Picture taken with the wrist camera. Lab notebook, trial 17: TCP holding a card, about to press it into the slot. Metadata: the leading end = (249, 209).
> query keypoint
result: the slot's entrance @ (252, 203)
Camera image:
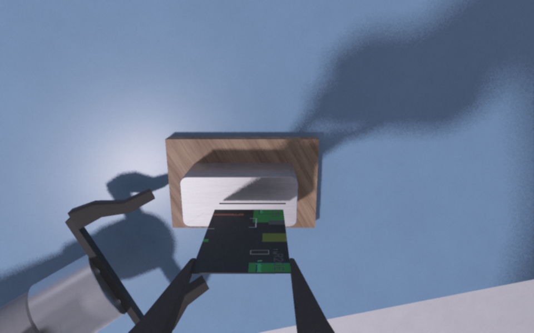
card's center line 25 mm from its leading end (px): (247, 223)
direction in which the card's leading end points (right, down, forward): [0.00, -0.27, 0.96]
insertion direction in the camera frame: [0.00, -0.27, 0.96]
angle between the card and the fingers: 0°
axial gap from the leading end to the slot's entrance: 11 mm
